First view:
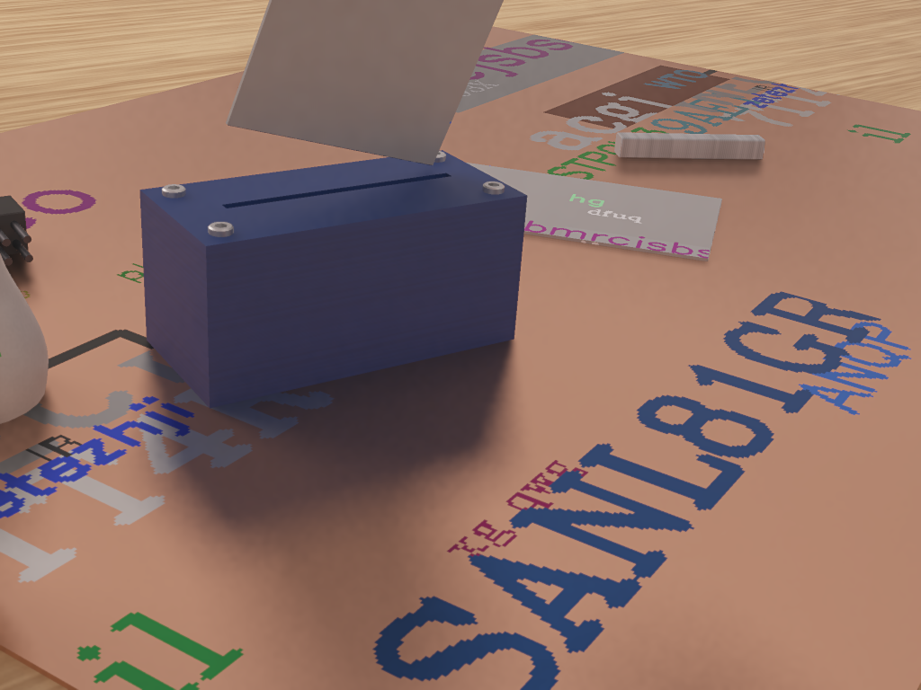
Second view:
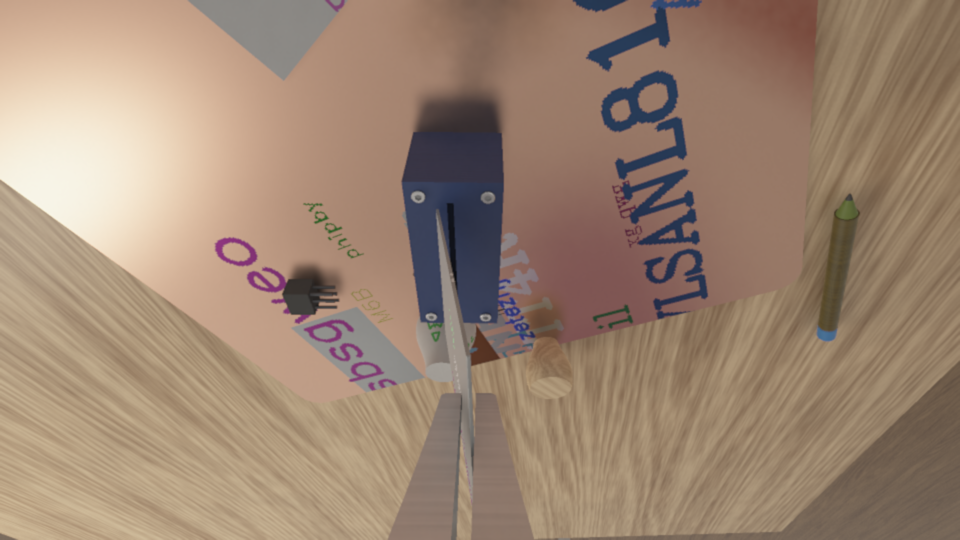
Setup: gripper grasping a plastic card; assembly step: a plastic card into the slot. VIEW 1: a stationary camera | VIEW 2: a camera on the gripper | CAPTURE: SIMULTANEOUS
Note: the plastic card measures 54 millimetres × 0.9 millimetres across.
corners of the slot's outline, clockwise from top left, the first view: (221, 204), (446, 173), (452, 176), (226, 208)
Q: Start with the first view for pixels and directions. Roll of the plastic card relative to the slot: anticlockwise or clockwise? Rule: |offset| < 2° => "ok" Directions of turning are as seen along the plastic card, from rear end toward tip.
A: ok
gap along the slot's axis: 9 mm
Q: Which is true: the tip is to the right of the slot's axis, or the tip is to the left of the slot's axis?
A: left
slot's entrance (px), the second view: (453, 259)
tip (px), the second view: (442, 275)
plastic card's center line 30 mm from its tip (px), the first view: (385, 17)
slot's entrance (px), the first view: (342, 189)
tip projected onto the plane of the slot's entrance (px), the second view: (443, 259)
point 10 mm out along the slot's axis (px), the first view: (343, 145)
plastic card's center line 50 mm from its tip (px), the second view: (455, 354)
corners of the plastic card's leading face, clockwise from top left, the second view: (436, 212), (438, 212), (447, 329), (445, 329)
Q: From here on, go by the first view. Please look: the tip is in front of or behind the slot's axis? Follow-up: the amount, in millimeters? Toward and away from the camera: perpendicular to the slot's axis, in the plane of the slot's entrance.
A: behind, 3 mm
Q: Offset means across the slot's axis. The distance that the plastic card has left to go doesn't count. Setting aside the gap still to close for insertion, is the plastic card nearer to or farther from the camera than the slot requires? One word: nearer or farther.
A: farther
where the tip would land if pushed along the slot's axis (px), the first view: (334, 184)
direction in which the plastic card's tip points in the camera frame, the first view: [-0.39, 0.84, 0.38]
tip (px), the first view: (335, 146)
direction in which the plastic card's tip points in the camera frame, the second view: [-0.16, -0.47, 0.87]
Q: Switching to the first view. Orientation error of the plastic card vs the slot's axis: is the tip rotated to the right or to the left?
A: left
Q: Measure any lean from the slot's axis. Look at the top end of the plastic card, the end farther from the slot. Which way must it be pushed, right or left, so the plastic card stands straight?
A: Left
